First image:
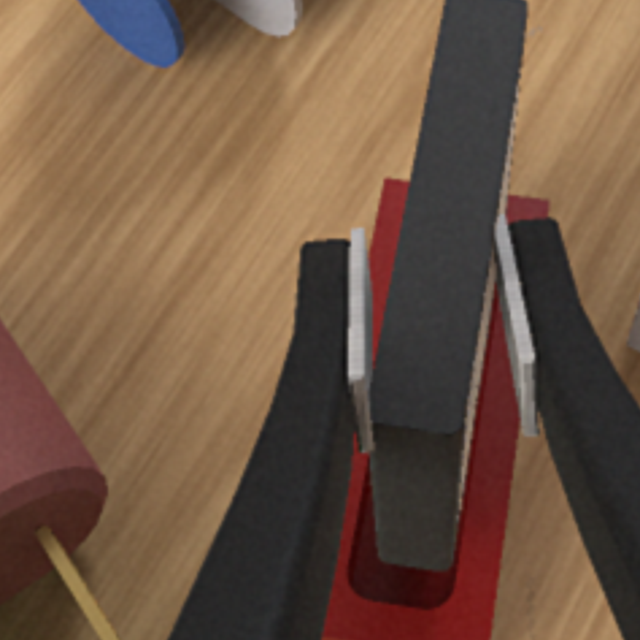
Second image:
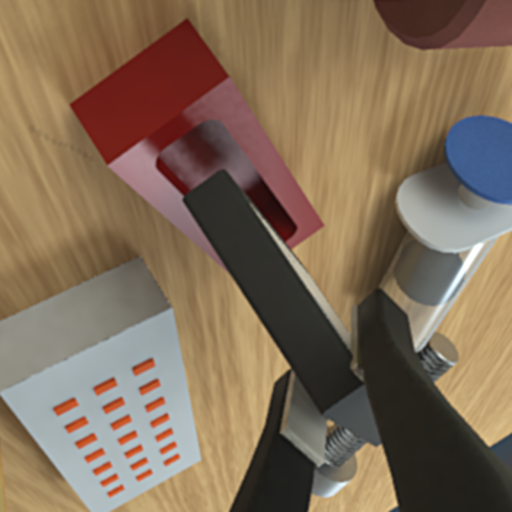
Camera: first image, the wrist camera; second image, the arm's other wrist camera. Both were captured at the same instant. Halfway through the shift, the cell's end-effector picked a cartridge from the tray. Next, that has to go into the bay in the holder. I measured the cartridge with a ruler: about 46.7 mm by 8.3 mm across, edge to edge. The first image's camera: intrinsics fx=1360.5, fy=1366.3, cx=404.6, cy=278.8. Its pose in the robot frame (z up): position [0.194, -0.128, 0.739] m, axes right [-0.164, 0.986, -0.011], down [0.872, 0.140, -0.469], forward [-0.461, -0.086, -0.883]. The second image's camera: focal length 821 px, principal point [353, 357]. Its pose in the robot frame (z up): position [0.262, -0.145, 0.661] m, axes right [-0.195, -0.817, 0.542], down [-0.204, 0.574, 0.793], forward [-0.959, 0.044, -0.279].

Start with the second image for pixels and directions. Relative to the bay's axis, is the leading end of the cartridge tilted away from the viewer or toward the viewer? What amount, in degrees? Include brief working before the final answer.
Leading end at [249, 235]
30 mm back along its center line: [339, 368]
If it were straight, that would be at [339, 368]
The difference has a component of 0.0 px away from the viewer
At about 1.63 px/mm, that's 0.0 / 1.63 = 0.0 mm
Its back end leans asin(0.0 / 30) = 0° that way
Answer: 0°

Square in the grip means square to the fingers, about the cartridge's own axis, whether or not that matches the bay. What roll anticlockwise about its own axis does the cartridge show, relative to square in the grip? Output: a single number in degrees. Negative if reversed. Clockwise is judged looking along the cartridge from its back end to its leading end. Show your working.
Across its leading end, its midline runs from [231, 248] to [268, 222]
Square in the fingers, that would run from [233, 250] to [266, 220]
So it's rolled about 14° clockwise
Answer: -14

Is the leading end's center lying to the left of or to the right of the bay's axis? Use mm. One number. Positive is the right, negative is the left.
-1.5
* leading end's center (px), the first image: [445, 373]
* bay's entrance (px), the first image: [431, 398]
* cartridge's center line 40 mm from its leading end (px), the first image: [453, 194]
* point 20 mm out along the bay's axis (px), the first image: [432, 326]
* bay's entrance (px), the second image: [237, 201]
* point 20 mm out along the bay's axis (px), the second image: [294, 286]
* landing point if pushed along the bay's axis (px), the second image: [231, 207]
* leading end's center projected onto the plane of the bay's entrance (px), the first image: [444, 396]
